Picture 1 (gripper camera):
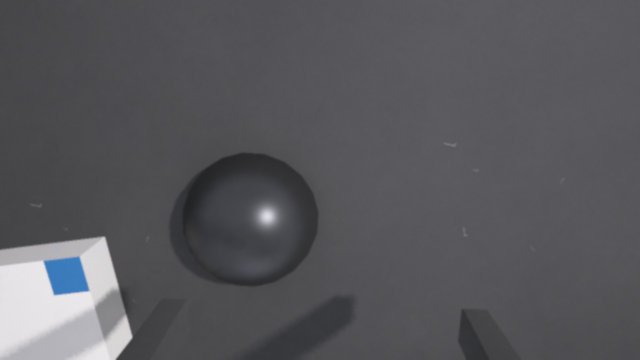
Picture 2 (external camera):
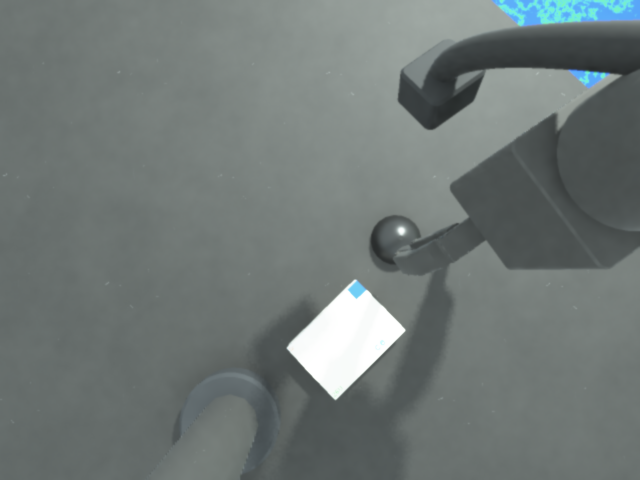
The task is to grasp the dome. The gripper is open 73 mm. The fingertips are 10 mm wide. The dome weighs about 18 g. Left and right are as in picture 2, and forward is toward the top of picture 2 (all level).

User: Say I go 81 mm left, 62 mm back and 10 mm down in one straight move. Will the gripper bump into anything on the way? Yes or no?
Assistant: No
